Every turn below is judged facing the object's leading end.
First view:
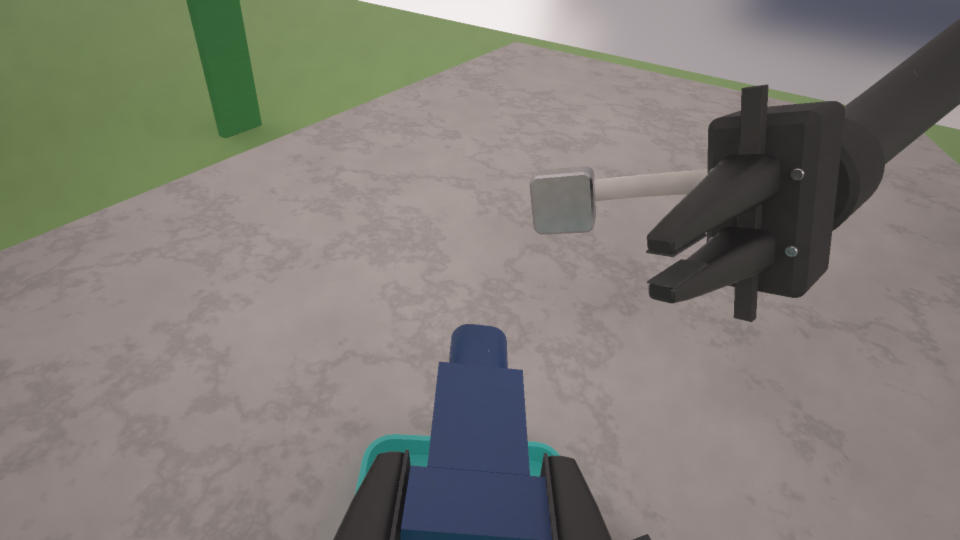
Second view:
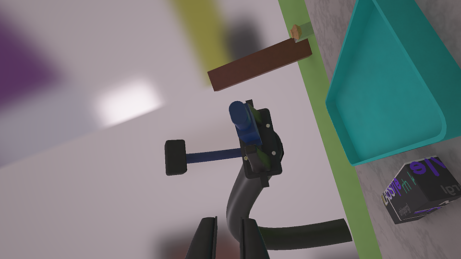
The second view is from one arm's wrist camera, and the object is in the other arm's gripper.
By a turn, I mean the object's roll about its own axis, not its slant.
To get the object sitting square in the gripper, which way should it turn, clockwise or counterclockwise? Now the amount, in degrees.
6° clockwise
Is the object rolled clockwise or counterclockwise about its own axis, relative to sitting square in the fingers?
Counterclockwise
